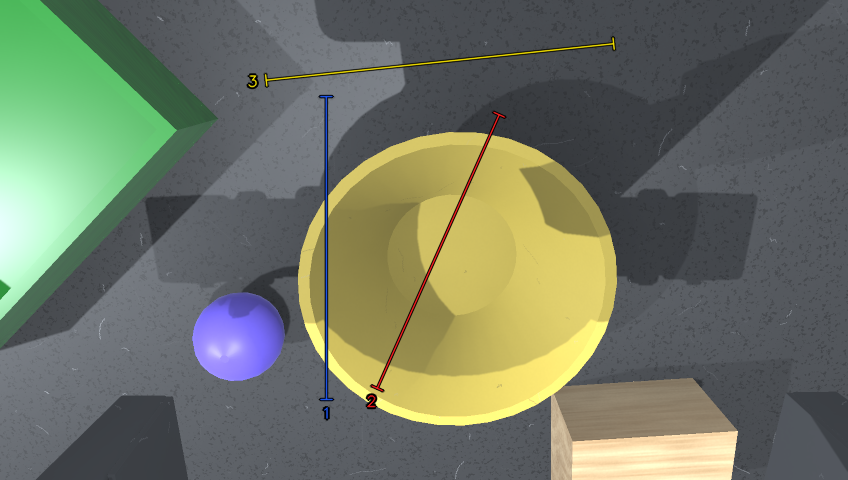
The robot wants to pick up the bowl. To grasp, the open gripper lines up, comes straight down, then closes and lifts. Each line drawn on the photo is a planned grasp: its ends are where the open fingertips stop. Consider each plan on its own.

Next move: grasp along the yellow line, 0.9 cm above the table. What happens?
The fingers miss it, and close on air.

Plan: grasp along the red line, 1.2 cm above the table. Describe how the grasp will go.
It's held firmly, and lifts cleanly.
